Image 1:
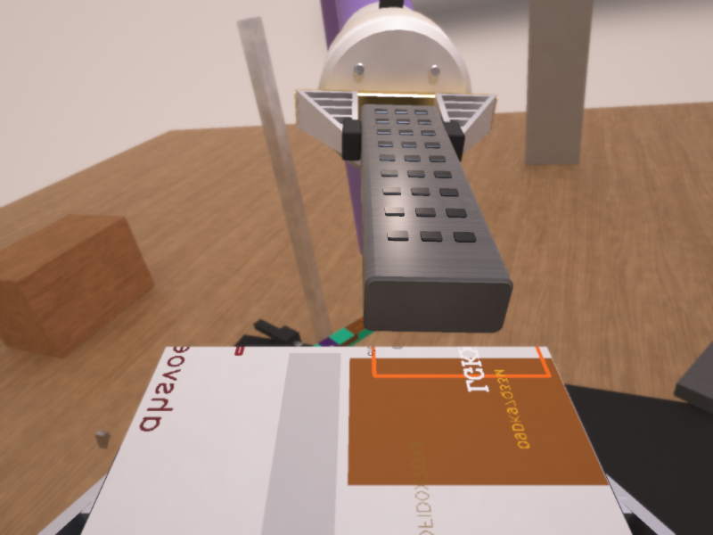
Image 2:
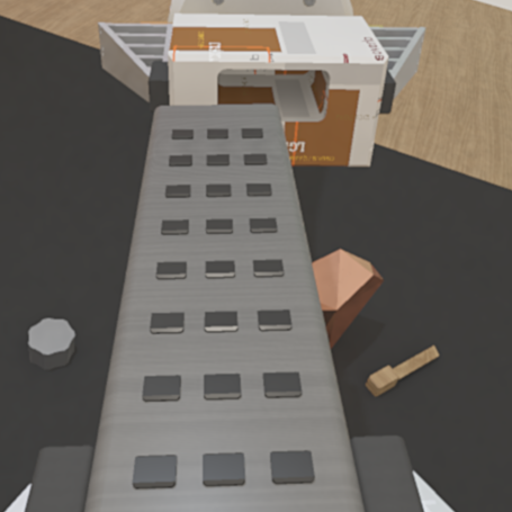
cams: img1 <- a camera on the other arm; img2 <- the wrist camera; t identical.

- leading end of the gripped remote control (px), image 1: [436, 308]
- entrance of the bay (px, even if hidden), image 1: [363, 387]
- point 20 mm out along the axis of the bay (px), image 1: [362, 316]
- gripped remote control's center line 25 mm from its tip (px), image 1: [423, 247]
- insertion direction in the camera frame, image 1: [0.00, 0.58, -0.82]
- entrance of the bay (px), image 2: [272, 95]
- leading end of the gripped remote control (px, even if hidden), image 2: [217, 131]
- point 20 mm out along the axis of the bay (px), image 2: [279, 127]
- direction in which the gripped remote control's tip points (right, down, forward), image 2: [-0.04, -0.56, 0.83]
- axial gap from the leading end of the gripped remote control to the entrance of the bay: 22.7 mm
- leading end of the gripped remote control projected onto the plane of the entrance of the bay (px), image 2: [216, 95]
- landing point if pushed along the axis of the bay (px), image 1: [453, 387]
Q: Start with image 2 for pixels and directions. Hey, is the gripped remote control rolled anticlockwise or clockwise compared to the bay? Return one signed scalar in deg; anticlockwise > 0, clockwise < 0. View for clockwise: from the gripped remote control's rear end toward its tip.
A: +1.4
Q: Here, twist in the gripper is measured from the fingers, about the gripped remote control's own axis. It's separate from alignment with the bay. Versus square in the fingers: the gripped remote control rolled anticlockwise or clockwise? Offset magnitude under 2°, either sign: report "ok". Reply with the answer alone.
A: ok
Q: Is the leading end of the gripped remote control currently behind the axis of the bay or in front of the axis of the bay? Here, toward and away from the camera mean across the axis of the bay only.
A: in front
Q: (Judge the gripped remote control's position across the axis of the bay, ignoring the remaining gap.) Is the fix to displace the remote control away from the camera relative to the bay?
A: Yes
